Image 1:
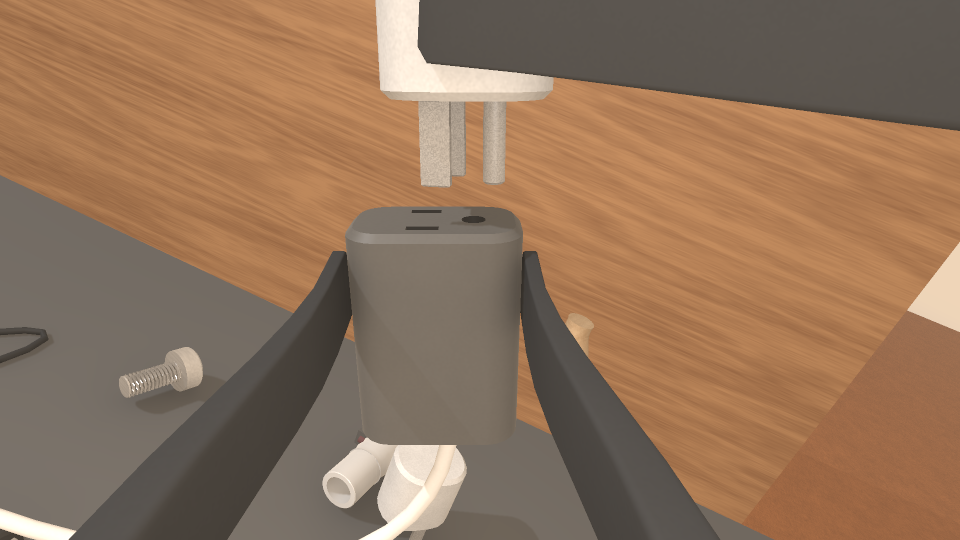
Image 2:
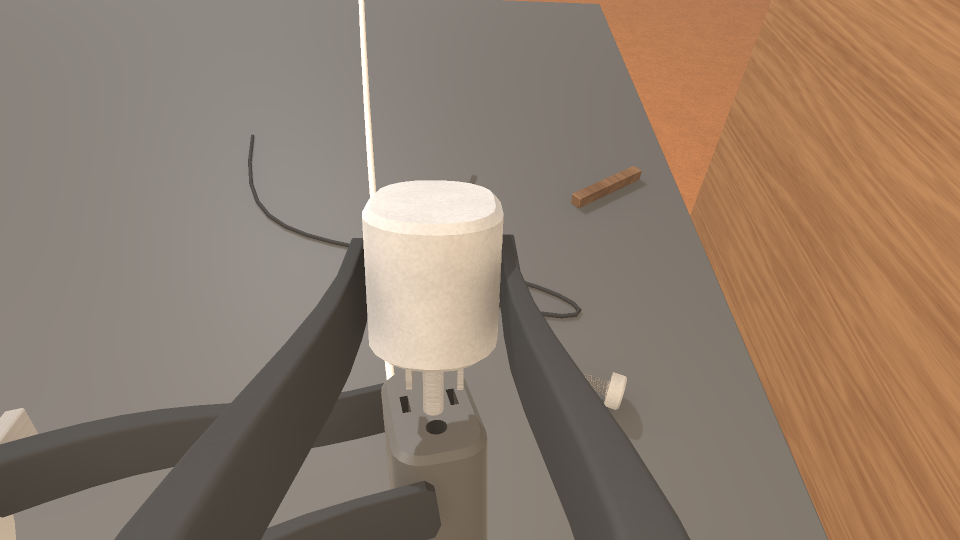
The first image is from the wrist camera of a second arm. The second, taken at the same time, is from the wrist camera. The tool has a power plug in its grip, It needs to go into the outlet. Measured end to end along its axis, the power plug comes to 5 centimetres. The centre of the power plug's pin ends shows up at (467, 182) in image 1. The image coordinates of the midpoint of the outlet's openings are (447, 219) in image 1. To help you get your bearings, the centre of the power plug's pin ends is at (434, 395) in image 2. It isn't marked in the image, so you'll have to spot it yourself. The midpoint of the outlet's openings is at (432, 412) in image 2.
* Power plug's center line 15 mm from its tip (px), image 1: (467, 110)
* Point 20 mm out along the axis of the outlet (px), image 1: (445, 128)
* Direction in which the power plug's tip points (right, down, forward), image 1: [0.00, 0.94, 0.34]
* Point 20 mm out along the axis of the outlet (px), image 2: (429, 346)
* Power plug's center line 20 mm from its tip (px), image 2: (434, 324)
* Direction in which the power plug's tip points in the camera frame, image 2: [-0.03, 0.92, 0.40]
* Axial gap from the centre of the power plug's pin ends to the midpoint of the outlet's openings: 0.0085 m
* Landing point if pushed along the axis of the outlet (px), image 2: (435, 423)
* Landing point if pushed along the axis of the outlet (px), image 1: (467, 219)

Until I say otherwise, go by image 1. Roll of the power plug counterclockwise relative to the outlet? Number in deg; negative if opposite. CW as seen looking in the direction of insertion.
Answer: -13

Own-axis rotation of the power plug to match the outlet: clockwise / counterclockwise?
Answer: Counterclockwise

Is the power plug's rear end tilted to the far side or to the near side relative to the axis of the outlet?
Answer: Far side

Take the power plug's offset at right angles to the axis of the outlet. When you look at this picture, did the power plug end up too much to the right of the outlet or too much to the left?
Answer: right

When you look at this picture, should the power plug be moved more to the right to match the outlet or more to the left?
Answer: left

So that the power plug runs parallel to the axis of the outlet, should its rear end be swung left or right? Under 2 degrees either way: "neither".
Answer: neither

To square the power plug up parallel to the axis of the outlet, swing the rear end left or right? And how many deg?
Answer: 0 degrees
